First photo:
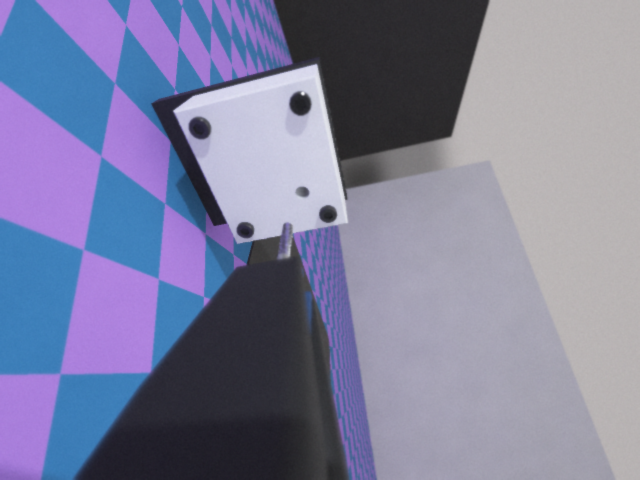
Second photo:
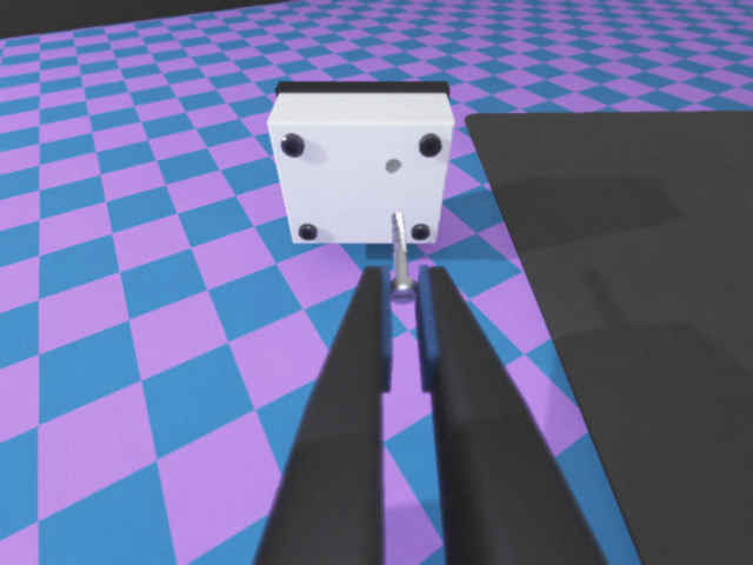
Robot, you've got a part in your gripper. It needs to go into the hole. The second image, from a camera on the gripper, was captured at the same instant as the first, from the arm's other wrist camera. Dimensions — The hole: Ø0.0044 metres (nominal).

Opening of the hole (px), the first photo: x=302, y=192
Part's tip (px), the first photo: x=288, y=226
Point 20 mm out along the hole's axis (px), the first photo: x=298, y=229
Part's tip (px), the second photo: x=397, y=216
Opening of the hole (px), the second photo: x=393, y=166
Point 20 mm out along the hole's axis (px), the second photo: x=396, y=213
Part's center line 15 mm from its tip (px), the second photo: x=400, y=260
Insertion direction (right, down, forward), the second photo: [0.00, -0.74, 0.67]
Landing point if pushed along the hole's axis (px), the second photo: x=394, y=177
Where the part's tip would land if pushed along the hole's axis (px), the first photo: x=292, y=196

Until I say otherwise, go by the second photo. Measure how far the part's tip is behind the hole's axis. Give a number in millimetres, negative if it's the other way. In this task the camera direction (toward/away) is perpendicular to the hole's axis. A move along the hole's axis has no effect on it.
3.3

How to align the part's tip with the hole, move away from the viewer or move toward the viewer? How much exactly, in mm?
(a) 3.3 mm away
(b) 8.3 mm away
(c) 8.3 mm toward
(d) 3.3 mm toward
d

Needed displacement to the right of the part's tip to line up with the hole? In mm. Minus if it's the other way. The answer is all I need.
-0.2

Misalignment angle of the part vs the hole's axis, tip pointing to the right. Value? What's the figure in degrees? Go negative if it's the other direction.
-1

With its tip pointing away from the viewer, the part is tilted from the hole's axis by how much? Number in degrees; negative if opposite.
-1

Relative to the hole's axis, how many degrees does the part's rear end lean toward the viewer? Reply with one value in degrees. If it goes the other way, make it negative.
-1

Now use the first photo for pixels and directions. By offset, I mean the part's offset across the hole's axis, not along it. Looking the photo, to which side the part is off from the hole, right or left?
Left

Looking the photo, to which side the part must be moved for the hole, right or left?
Right
